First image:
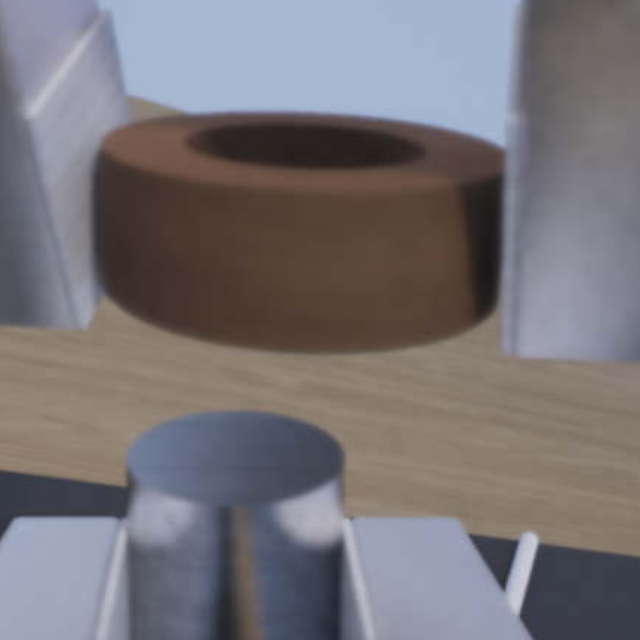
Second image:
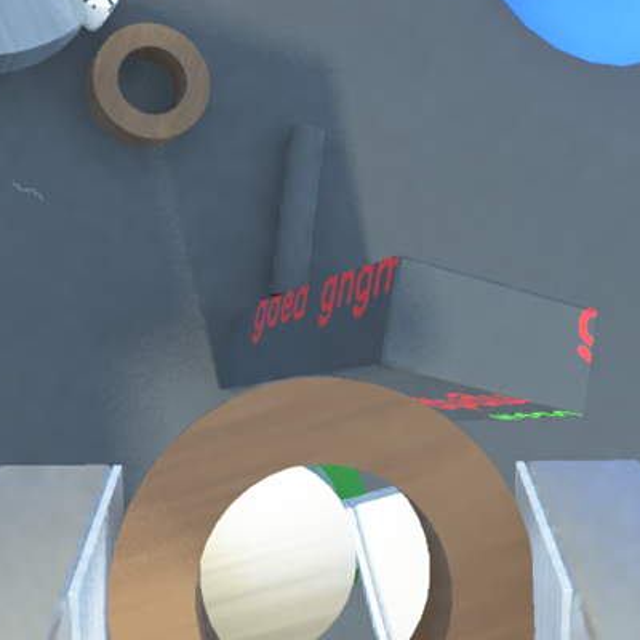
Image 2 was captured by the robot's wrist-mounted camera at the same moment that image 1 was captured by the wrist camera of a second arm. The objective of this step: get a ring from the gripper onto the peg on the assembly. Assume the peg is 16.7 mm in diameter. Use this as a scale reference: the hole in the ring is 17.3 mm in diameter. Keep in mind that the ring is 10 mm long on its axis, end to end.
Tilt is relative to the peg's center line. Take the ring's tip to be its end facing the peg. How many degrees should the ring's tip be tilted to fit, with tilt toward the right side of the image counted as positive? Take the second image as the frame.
2.0°
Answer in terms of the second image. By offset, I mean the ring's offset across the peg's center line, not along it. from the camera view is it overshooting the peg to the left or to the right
to the right
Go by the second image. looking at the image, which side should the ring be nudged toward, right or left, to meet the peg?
left
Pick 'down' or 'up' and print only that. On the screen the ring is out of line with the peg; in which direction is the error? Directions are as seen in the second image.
up
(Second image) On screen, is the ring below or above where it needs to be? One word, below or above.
above
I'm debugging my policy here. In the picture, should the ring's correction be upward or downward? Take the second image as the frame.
Downward
